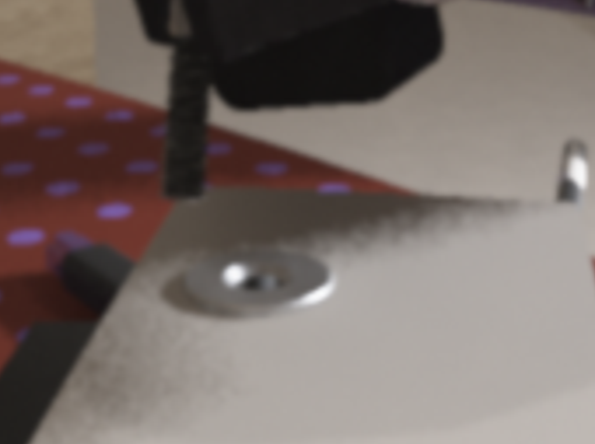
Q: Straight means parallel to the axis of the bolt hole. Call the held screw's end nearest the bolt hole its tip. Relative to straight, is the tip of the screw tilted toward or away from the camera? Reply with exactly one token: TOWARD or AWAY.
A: TOWARD

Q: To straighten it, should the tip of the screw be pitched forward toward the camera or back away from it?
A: The tip should be pitched back away from the camera.

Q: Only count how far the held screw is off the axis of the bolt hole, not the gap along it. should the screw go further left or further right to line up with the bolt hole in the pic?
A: further right

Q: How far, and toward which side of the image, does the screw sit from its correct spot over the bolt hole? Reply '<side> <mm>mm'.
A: left 9.6mm

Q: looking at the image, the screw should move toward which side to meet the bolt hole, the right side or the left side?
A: the right side

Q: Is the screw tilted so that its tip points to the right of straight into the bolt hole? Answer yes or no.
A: no

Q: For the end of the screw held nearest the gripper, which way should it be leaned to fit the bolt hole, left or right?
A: left

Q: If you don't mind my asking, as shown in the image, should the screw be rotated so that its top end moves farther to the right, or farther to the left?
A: Its top end should move 4° farther to the left.
